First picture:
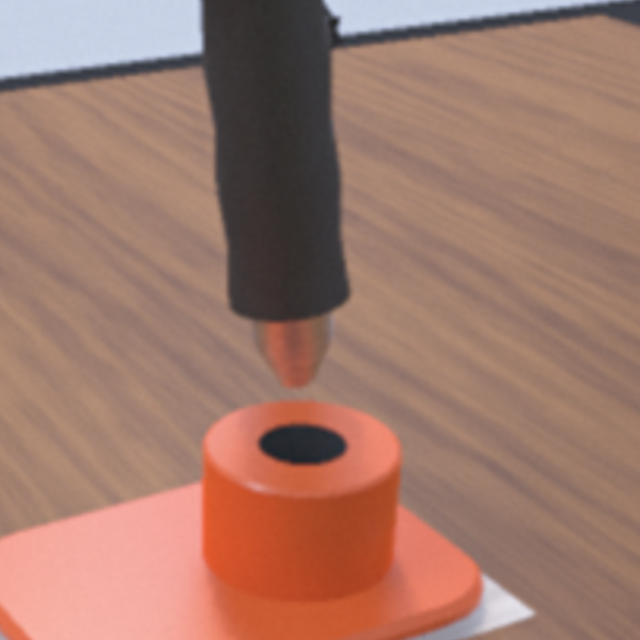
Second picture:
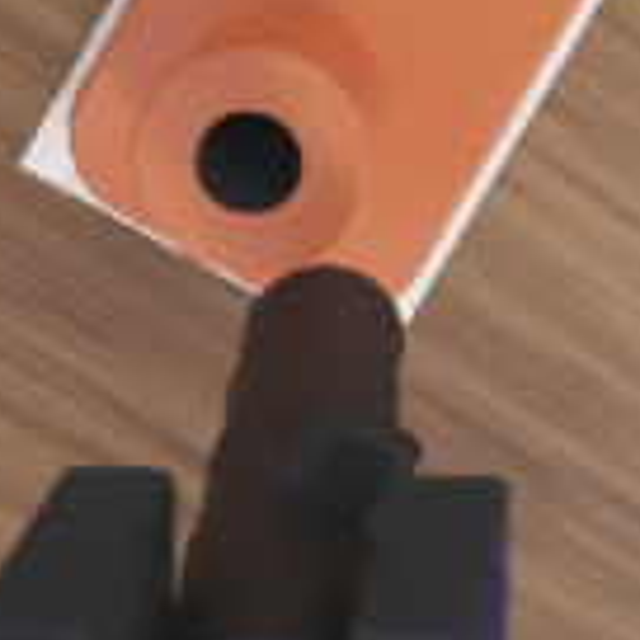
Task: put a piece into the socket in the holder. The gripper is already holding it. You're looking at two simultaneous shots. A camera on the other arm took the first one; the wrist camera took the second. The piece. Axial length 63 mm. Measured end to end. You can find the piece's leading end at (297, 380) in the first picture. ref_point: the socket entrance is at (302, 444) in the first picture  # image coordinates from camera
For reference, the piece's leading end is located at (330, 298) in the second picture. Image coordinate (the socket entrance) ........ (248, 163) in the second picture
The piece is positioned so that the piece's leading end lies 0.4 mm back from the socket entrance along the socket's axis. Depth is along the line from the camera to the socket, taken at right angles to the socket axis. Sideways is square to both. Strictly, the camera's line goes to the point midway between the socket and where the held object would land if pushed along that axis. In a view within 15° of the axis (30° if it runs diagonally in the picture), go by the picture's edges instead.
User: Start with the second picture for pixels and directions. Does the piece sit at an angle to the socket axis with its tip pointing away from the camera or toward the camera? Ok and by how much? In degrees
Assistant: 5 degrees away

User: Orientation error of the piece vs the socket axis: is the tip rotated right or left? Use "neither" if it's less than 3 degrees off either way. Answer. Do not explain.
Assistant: Left

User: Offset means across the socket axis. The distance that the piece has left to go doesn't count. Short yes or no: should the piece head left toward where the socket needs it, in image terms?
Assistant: Yes

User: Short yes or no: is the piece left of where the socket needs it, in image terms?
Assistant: No

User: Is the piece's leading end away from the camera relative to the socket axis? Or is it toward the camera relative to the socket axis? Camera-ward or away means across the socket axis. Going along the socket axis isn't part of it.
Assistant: Away

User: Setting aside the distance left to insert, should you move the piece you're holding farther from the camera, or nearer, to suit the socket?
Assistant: Nearer
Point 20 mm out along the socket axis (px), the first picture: (311, 251)
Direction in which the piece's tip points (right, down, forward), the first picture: [0.11, 0.87, 0.49]
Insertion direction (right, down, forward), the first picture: [-0.02, 0.85, 0.52]
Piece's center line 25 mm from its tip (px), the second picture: (309, 429)
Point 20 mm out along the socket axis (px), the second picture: (186, 257)
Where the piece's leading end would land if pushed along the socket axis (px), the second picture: (331, 296)
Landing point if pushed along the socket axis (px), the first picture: (297, 384)
